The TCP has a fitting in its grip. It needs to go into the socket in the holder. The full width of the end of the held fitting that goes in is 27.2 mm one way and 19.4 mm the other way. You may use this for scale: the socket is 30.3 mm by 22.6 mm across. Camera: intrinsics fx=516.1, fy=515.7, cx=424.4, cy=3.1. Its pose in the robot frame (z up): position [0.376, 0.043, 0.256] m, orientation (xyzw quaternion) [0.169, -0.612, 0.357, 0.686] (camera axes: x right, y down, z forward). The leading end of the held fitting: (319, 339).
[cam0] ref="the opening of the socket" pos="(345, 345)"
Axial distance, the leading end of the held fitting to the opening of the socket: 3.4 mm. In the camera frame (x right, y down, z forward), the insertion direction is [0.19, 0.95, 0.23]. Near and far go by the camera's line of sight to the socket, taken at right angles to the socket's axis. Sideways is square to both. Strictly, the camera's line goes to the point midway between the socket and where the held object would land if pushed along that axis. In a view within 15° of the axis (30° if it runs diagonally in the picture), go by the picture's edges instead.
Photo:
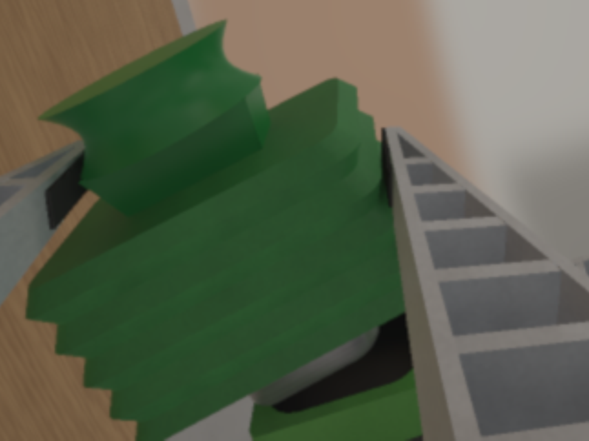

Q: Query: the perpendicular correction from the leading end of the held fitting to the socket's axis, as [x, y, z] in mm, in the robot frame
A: [0.2, 0.0, 4.5]
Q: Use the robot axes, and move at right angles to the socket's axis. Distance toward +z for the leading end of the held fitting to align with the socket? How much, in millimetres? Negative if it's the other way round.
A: 4.5
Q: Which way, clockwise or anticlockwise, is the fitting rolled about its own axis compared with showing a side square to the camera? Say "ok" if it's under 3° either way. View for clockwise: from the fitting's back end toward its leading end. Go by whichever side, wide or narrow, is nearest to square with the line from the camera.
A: clockwise
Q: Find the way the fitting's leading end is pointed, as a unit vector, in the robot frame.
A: [-0.78, 0.56, 0.28]
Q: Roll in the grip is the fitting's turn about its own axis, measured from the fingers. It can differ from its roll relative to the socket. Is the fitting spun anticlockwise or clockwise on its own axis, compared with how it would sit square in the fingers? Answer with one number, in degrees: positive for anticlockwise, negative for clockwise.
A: 0
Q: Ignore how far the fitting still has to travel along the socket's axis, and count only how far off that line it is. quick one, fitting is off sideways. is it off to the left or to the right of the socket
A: to the left
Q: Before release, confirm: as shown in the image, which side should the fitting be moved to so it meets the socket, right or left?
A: Right
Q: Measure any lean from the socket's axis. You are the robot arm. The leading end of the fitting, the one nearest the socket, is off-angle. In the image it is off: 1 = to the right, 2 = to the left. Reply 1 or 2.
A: 1
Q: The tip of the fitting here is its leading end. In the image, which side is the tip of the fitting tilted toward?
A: Right
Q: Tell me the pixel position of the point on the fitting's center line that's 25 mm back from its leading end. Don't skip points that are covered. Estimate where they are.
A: (256, 245)
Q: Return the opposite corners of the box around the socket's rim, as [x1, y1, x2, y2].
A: [267, 291, 421, 412]
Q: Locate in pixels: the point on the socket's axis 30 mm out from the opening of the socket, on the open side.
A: (309, 218)
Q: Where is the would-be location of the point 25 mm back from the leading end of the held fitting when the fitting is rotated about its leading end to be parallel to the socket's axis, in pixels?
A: (287, 233)
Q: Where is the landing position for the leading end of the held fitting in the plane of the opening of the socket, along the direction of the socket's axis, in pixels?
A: (323, 352)
